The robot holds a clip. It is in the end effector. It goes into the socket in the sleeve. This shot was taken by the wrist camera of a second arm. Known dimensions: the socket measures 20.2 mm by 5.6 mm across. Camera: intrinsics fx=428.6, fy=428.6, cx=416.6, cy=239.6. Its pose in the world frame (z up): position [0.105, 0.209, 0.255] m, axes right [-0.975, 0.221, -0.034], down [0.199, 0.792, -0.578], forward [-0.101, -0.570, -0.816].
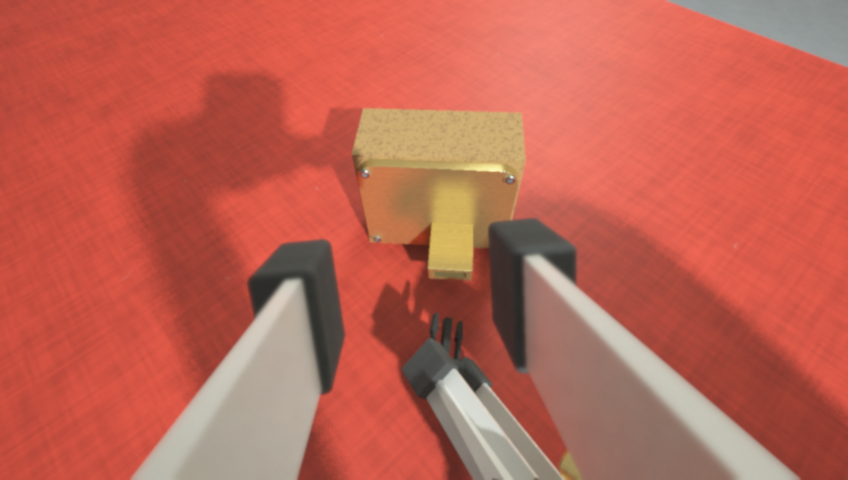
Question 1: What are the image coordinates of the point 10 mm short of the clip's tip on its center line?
(446, 334)
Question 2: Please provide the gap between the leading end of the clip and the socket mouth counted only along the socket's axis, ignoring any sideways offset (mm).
29.1 mm
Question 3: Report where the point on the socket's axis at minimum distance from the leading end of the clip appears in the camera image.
(447, 318)
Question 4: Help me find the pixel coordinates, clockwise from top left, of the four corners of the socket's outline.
(433, 271), (466, 273), (466, 278), (433, 276)
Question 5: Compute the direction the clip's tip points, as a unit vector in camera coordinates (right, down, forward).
[0.13, -0.78, 0.61]
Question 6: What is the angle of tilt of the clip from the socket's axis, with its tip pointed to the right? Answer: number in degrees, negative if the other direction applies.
3
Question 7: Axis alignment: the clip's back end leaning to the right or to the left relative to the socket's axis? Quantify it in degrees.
left, 3°
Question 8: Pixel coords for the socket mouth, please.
(449, 274)
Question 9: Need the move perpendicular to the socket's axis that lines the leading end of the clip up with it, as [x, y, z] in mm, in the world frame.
[0.1, 0.0, -0.1]
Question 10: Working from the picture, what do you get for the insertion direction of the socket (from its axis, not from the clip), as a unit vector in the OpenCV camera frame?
[0.09, -0.81, 0.57]
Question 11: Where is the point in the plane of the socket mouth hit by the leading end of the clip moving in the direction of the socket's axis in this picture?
(450, 274)
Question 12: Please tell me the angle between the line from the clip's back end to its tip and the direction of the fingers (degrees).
39°
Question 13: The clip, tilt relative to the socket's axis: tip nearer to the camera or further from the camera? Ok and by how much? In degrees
further, 3°
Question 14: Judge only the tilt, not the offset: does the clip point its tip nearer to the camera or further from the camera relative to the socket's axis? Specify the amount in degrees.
further, 3°
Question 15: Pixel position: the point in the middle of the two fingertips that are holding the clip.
(439, 364)
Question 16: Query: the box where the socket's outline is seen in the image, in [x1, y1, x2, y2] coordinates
[433, 271, 466, 278]
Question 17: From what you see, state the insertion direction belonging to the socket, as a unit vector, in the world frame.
[-0.31, -0.95, 0.00]
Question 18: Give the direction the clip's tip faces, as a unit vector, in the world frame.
[-0.35, -0.94, -0.05]
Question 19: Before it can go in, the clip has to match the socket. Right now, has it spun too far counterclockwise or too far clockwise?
clockwise
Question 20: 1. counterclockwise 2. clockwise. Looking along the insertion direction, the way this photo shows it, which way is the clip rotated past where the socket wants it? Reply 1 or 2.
2
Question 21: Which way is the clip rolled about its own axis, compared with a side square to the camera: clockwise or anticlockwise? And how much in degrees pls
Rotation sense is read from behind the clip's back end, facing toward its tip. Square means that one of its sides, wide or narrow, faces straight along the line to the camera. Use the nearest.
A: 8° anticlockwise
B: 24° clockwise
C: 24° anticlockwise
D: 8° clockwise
B
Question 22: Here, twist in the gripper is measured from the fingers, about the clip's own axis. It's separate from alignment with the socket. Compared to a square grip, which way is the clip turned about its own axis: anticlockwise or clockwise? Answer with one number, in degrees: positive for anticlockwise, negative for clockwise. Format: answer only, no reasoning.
29
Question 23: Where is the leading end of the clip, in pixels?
(447, 318)
